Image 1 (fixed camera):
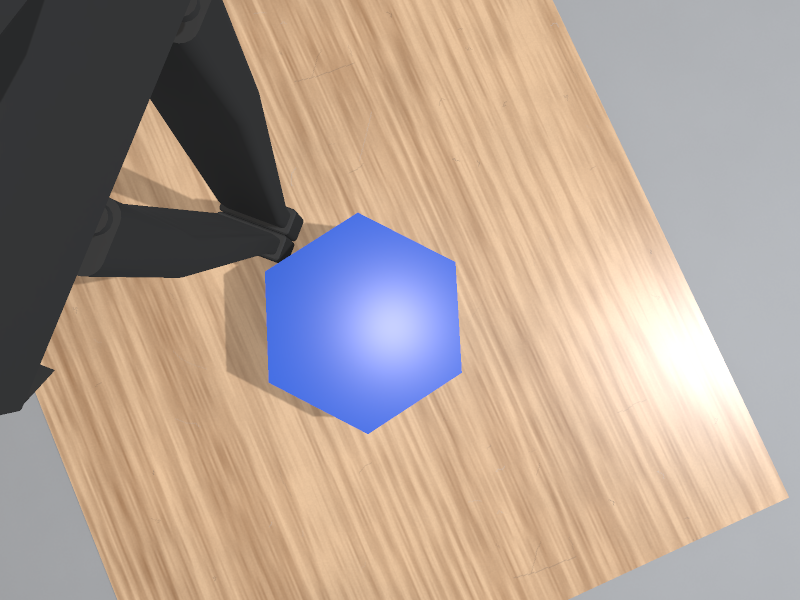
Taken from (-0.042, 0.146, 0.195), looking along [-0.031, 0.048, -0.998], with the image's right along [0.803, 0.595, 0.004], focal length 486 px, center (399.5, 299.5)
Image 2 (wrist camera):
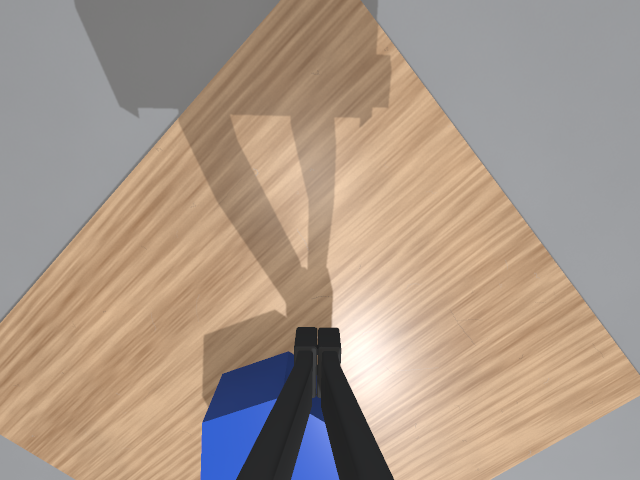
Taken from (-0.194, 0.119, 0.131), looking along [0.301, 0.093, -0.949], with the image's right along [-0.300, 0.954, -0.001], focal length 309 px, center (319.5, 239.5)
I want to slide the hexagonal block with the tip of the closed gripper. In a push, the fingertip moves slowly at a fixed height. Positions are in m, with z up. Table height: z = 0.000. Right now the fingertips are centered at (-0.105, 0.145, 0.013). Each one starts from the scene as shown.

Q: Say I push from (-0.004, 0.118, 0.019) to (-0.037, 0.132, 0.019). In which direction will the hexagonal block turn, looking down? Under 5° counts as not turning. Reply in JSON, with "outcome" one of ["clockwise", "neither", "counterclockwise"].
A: {"outcome": "neither"}

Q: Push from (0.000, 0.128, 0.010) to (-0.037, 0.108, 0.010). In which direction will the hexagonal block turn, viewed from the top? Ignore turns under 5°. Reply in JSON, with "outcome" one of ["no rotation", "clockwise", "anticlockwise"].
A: {"outcome": "clockwise"}

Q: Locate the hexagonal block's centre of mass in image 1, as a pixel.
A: (365, 322)

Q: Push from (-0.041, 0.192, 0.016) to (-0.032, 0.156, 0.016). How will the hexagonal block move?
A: It slides, and turns clockwise by about 20° (seen from above).

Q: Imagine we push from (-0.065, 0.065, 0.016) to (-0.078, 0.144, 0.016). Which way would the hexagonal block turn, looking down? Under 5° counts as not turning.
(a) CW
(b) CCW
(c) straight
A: a
